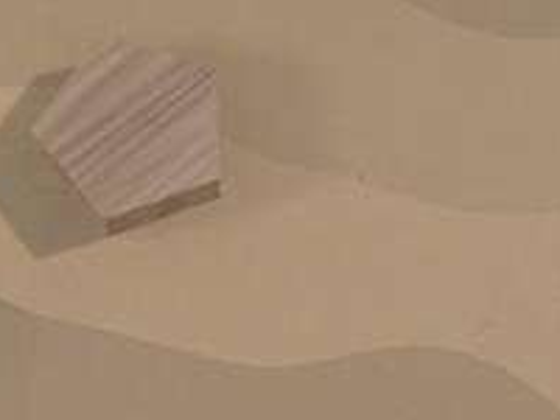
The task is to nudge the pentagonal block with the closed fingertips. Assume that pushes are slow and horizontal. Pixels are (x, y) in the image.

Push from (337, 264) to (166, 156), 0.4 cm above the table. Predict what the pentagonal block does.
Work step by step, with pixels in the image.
In the image, it goes mostly left.
The center of mass is at (135, 134). Projected to the push's height, it's at (136, 140).
The push's line passes through the center of mass.
Pushing left, through the center of mass, slides it with almost no turn.
Answer: It slides along with almost no turn.
